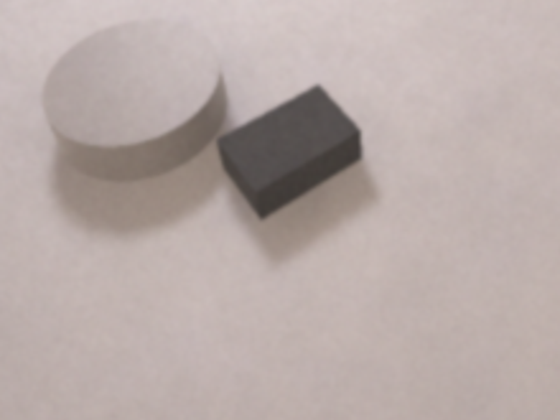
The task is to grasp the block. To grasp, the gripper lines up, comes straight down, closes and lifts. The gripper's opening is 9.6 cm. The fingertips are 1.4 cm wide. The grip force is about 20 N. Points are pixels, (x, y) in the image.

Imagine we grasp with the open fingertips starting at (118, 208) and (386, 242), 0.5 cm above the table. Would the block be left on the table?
Yes.
